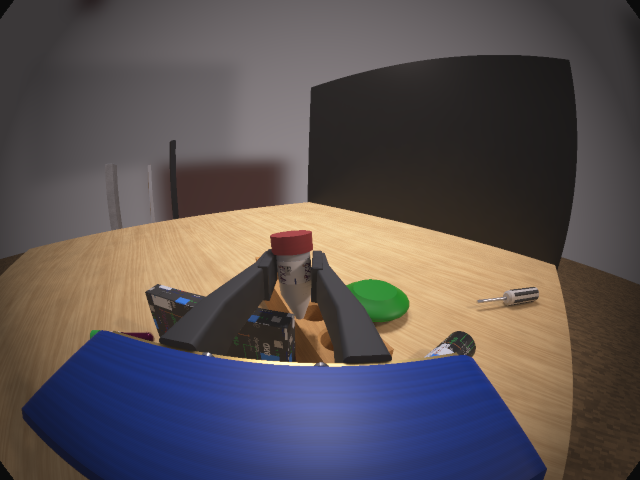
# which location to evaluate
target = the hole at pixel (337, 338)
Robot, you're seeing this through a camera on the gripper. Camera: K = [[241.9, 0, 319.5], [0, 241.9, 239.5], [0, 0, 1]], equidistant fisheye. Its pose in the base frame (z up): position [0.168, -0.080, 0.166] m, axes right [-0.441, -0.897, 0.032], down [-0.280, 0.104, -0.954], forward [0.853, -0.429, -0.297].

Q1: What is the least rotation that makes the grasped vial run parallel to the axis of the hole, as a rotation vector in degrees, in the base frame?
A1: [2, -9, 0]
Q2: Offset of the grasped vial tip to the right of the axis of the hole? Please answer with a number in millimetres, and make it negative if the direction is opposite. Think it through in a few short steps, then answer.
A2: Leading end at (300, 317), hole at (337, 338)
Gap along the axis ≈ 8.6 mm
Pushed straight in, it lands at (300, 326)
Its miss has a component of 38.2 px to the left
Scale that way ≈ 1.32 px/mm
Offset = 38.2 / 1.32 = 28.9 mm
Answer: -28.9
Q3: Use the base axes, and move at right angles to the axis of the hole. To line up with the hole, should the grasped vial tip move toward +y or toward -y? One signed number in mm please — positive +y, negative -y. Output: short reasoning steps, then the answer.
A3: Move to the right ≈ 29.0 mm, along [-0.46, -0.89, 0.00]
Move away from the viewer ≈ -13.0 mm, along [0.89, -0.46, 0.00]
y: 29.0 × -0.89 + -13.0 × -0.46 = -19.8 mm
Answer: -19.8
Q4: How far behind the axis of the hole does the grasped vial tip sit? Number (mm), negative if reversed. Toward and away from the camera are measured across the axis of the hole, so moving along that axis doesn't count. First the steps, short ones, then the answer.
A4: Leading end at (300, 317), hole at (337, 338)
Gap along the axis ≈ 8.6 mm
Pushed straight in, it lands at (300, 326)
Its miss has a component of 10.6 px away from the viewer
Scale that way ≈ 0.81 px/mm
Offset = 10.6 / 0.81 = 13.1 mm
Answer: 13.1
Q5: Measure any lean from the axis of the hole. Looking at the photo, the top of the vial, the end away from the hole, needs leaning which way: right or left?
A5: right
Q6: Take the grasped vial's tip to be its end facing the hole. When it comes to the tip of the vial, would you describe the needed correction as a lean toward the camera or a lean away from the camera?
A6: Away
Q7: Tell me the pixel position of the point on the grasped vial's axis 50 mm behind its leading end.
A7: (292, 254)
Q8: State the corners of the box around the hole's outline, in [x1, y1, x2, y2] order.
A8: [320, 327, 355, 349]
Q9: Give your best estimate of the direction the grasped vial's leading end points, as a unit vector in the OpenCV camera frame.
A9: [0.08, 0.98, 0.18]
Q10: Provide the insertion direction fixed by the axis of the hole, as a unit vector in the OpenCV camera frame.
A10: [-0.03, 0.95, 0.30]
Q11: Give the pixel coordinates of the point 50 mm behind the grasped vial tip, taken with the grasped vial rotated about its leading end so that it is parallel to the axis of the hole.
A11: (299, 257)
